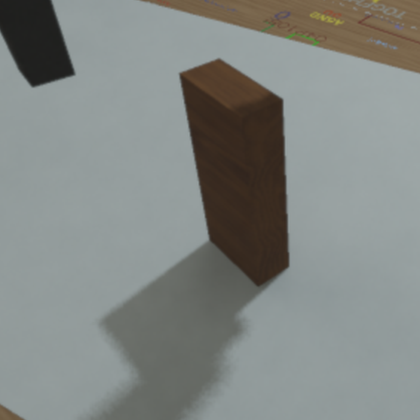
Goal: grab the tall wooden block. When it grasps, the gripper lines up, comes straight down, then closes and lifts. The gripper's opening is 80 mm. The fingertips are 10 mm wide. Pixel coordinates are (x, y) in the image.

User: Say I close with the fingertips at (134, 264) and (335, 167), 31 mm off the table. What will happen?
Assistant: It's held firmly, and lifts cleanly.
